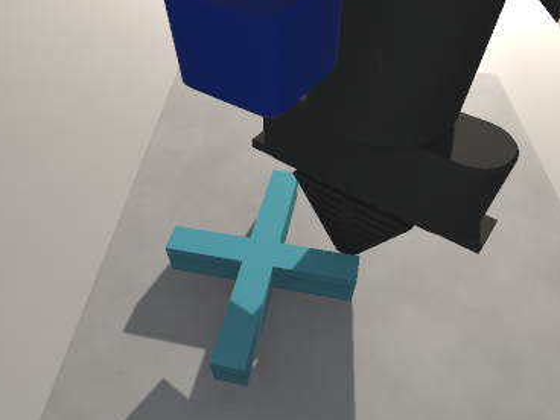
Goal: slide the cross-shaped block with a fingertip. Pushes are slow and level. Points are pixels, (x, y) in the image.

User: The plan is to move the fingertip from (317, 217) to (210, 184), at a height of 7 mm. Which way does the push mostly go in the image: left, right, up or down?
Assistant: left

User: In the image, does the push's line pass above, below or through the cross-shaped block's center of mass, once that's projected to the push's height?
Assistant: Above it

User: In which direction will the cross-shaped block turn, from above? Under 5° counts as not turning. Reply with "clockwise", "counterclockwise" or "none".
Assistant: counterclockwise
